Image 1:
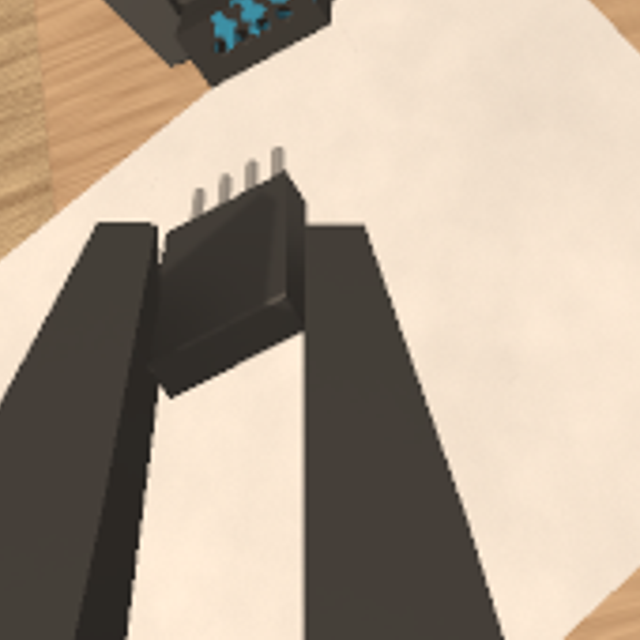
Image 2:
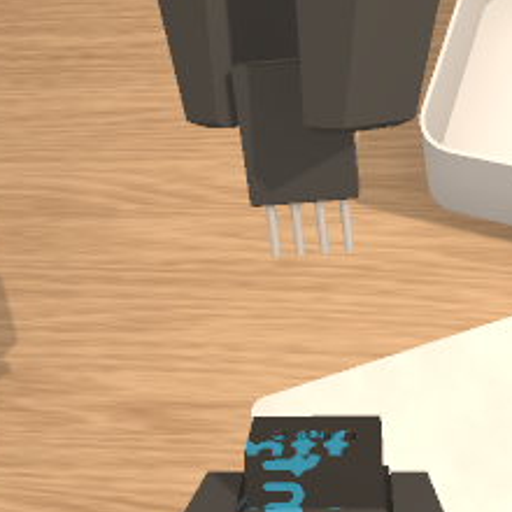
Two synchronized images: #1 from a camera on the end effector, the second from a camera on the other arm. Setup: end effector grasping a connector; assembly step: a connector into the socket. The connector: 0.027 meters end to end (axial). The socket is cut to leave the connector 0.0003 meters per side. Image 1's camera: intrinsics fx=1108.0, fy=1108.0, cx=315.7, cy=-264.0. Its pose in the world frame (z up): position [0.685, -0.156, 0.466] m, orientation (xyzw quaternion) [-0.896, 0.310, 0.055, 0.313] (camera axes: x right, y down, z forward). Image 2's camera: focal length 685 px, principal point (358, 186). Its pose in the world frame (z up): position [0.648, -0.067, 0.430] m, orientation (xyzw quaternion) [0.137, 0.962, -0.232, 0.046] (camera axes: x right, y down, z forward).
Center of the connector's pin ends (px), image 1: (238, 172)
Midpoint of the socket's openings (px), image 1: (252, 30)
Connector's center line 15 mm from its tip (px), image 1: (233, 257)
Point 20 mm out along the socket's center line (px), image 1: (235, 114)
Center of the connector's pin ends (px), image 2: (312, 252)
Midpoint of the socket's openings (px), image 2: (315, 434)
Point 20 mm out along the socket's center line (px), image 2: (313, 313)
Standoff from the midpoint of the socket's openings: 28 mm
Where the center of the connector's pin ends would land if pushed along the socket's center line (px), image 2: (316, 424)
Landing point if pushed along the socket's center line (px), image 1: (261, 44)
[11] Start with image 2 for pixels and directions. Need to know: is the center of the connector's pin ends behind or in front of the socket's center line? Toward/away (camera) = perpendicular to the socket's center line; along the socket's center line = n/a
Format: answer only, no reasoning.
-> Behind
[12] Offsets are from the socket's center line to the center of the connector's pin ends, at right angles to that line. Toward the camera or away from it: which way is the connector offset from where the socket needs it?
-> Away
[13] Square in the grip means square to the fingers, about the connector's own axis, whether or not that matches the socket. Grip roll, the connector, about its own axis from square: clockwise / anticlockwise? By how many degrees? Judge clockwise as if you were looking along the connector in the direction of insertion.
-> 30° anticlockwise
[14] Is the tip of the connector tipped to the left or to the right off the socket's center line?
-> Right
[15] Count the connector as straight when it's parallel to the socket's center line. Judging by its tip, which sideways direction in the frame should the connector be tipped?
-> Left
